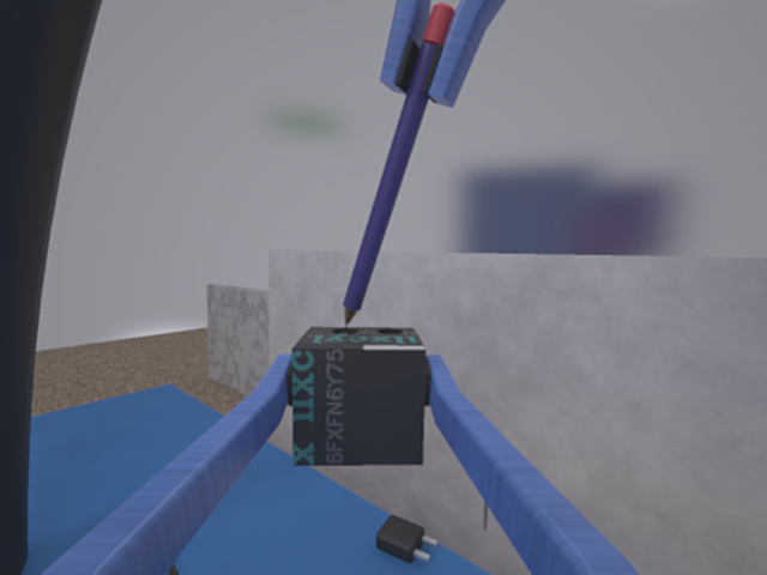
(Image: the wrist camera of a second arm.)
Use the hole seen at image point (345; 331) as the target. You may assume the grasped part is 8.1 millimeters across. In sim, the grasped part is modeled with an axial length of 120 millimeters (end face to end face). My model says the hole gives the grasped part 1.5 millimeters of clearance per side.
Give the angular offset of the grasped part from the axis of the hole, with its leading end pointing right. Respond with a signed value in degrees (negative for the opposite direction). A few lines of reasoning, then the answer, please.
Leading end at (345, 327)
50 mm back along its center line: (380, 215)
If it were straight, that would be at (346, 208)
The difference has a component of 32.9 px right
At about 2.5 px/mm, that's 32.9 / 2.5 = 13.2 mm
Its back end leans asin(13.2 / 50) = 15° that way, so its leading end points left
Answer: -15
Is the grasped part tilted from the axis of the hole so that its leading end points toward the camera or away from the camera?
Away
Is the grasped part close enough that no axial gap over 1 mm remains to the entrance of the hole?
Yes
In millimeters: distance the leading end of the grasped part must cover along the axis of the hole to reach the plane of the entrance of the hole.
0.3 mm
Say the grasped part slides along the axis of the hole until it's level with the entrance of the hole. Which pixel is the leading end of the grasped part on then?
(345, 327)
